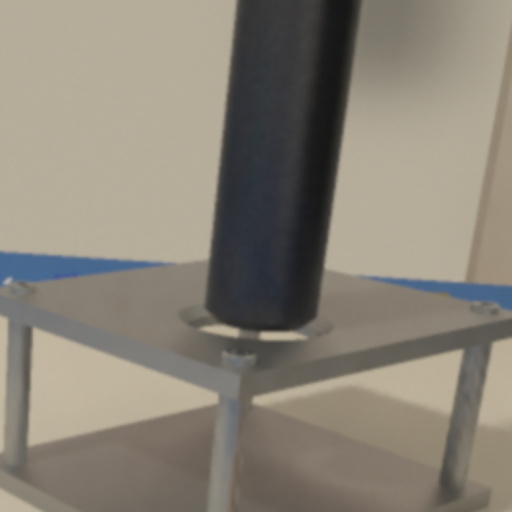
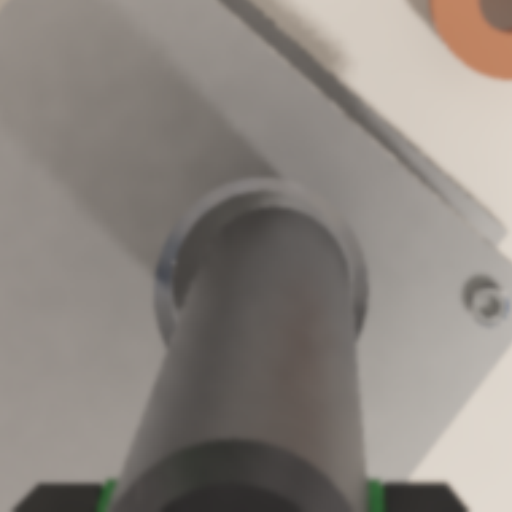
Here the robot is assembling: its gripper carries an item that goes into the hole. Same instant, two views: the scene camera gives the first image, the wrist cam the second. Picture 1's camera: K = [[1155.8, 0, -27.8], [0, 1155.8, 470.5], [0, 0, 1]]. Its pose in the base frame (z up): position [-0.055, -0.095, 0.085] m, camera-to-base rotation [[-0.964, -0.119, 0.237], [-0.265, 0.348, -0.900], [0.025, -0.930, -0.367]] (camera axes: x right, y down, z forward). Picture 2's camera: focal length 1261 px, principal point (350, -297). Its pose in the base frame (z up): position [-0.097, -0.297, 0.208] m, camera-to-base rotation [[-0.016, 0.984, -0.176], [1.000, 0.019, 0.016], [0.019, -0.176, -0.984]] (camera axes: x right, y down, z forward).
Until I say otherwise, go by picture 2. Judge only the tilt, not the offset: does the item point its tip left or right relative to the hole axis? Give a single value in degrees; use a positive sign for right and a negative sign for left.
-0.2
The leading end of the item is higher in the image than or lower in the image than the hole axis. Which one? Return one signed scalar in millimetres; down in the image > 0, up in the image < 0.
-0.8
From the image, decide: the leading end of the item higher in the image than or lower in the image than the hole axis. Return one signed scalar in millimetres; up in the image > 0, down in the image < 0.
0.8
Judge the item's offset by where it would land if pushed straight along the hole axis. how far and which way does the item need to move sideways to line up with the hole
1.6 mm left
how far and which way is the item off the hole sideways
1.6 mm right
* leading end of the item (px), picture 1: (258, 321)
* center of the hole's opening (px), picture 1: (254, 319)
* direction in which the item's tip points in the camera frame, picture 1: [-0.03, 0.93, 0.37]
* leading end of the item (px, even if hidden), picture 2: (273, 284)
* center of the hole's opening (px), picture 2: (261, 290)
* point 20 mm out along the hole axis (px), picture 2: (252, 340)
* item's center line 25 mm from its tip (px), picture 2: (265, 346)
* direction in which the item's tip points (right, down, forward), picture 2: [-0.02, 0.18, 0.98]
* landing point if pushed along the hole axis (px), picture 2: (273, 284)
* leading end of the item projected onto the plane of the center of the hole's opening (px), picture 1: (258, 322)
